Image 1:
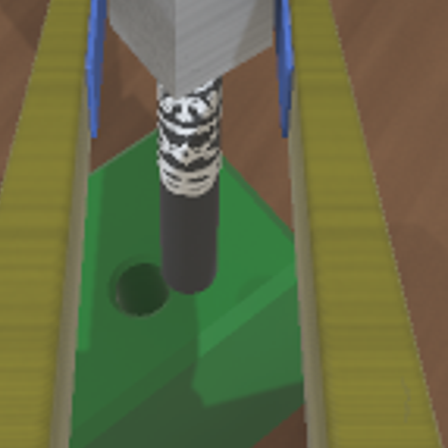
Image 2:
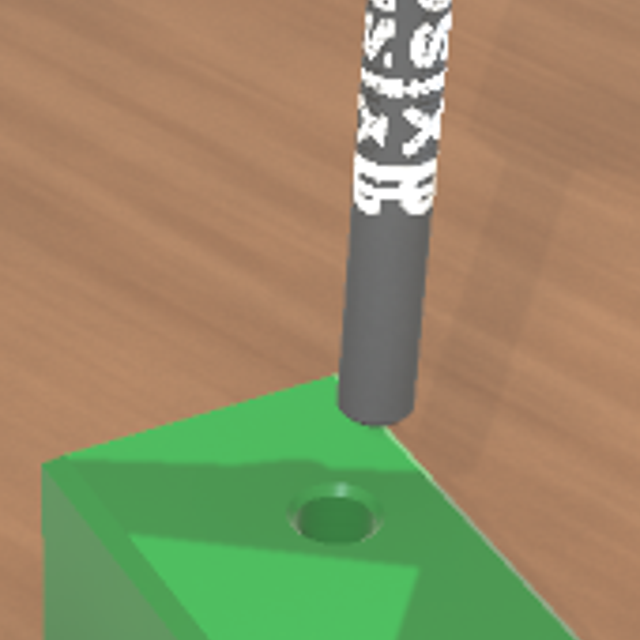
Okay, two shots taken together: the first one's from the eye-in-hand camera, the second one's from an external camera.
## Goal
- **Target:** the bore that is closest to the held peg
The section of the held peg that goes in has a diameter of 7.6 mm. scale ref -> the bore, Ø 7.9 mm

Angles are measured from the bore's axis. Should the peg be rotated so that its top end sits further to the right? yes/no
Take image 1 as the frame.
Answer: no
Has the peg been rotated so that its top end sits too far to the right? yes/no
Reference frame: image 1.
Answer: yes
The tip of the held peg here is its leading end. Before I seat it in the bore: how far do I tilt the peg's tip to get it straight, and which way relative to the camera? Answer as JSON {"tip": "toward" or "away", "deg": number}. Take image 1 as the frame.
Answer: {"tip": "toward", "deg": 2}
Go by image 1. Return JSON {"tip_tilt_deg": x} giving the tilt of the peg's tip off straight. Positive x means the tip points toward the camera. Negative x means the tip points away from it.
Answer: {"tip_tilt_deg": -2}
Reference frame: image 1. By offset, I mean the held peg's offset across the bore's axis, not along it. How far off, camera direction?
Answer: 4 mm too close to the camera.
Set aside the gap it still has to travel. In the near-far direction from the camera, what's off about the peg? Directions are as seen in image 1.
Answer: It's too near the camera.
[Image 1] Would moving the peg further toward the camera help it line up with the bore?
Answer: No
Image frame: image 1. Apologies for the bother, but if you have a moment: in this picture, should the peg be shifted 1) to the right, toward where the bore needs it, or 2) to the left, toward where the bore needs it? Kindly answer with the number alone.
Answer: 2
